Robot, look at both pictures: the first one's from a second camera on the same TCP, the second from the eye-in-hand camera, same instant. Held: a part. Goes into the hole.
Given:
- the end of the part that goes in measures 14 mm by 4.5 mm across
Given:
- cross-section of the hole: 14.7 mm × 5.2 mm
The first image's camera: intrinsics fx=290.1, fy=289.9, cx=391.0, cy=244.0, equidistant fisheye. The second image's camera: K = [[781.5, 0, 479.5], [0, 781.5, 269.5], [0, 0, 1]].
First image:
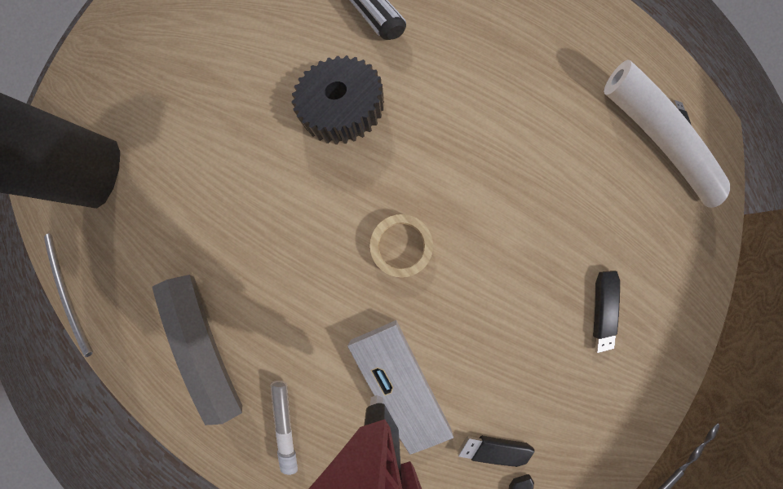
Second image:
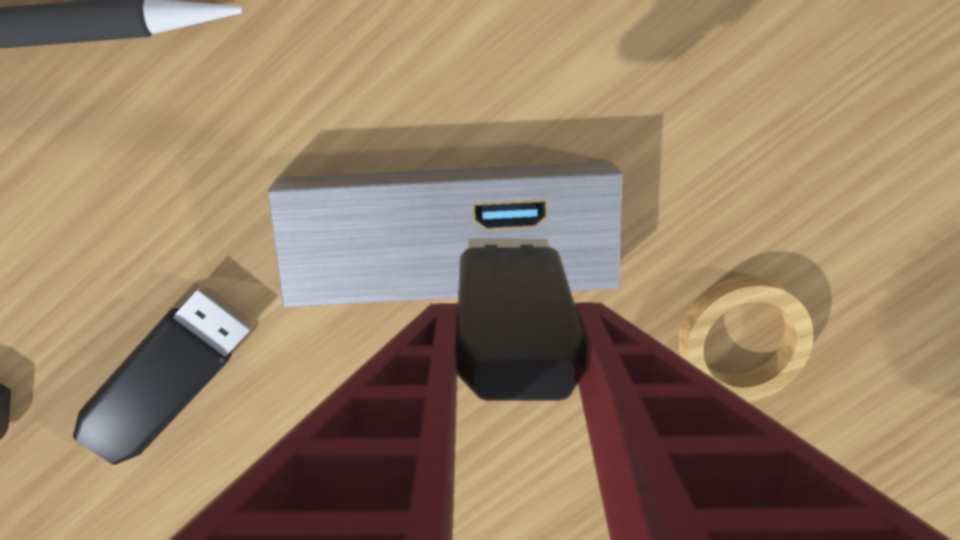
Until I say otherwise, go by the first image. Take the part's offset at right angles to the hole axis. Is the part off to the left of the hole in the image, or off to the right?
It's off to the right.
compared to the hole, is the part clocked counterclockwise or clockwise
clockwise
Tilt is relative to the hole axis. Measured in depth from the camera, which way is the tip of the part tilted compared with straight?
Toward the camera
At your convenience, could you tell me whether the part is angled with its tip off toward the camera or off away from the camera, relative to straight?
Toward
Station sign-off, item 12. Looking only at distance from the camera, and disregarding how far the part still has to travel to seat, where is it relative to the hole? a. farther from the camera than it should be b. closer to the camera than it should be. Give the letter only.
a
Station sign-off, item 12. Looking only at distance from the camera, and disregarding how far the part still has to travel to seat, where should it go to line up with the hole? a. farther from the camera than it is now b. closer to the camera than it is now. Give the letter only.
b
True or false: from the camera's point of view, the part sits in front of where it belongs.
False
